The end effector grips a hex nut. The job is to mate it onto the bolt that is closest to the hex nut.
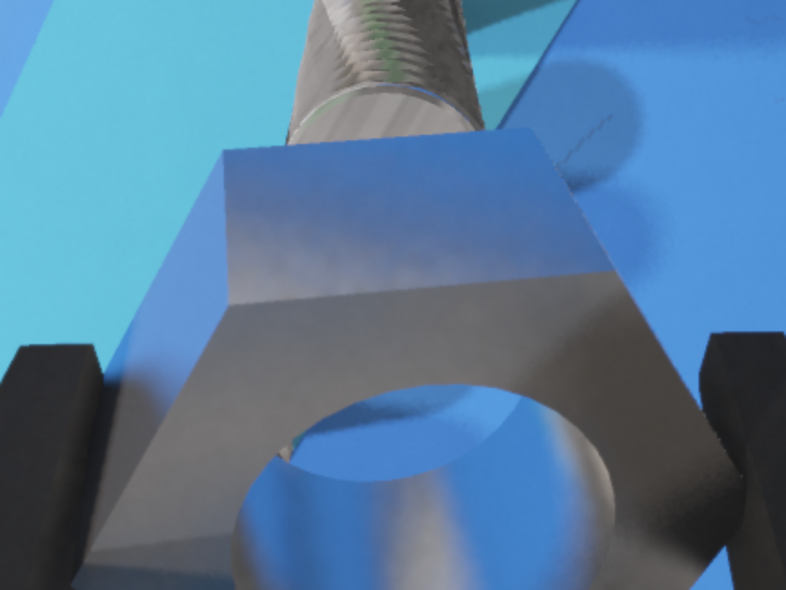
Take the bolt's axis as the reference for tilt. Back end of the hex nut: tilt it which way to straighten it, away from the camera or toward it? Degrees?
Toward the camera, 3°

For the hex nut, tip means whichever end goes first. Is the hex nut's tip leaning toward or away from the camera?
It's leaning toward the camera.

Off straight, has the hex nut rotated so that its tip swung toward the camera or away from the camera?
Toward the camera

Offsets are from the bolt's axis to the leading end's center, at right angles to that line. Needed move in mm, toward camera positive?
-2.7 mm

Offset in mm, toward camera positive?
2.7 mm

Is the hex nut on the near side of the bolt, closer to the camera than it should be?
Yes

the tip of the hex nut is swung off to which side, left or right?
left

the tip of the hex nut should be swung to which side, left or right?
right
